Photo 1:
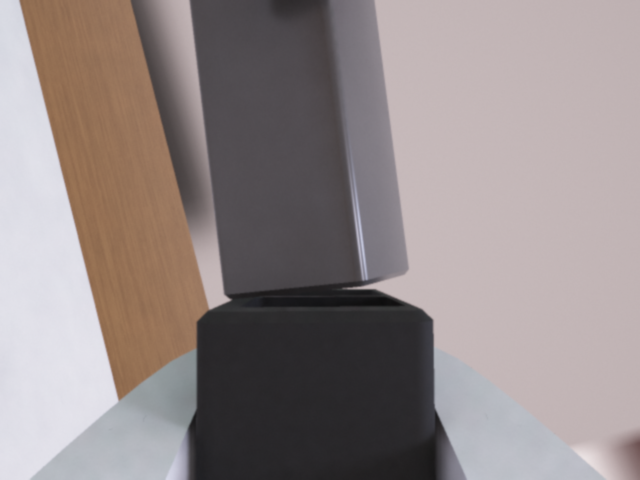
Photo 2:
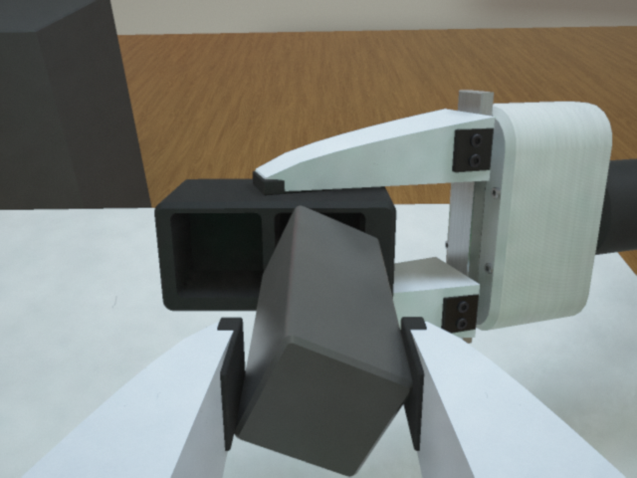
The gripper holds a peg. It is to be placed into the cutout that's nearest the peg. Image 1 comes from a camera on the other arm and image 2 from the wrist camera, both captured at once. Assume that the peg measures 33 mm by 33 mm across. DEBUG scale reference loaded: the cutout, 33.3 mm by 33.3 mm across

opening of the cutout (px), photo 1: (321, 301)
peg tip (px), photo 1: (322, 286)
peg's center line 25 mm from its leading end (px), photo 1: (308, 177)
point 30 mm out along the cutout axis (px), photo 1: (320, 169)
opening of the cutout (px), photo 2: (319, 255)
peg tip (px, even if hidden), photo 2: (319, 258)
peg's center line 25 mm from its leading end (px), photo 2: (320, 292)
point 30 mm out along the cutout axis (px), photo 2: (319, 287)
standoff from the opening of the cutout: 3.4 mm
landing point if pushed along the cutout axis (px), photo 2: (319, 255)
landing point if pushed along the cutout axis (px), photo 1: (322, 301)
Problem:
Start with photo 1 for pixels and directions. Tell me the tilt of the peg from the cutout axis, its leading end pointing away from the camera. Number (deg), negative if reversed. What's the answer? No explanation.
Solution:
1
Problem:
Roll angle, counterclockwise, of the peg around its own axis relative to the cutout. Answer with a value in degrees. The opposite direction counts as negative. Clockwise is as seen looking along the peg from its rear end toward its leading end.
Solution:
-25
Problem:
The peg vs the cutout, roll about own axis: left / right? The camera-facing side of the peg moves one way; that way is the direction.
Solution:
left
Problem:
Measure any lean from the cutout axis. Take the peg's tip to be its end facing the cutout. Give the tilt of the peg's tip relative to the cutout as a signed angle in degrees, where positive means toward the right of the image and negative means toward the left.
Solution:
+7°
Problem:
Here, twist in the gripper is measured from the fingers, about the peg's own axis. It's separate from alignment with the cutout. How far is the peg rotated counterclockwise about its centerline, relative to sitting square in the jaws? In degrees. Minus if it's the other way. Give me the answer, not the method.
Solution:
-25
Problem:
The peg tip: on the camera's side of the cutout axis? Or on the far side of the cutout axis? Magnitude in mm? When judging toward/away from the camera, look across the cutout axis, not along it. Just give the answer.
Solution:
0.0 mm
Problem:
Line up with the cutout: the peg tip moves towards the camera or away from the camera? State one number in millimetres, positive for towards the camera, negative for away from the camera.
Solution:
0.0
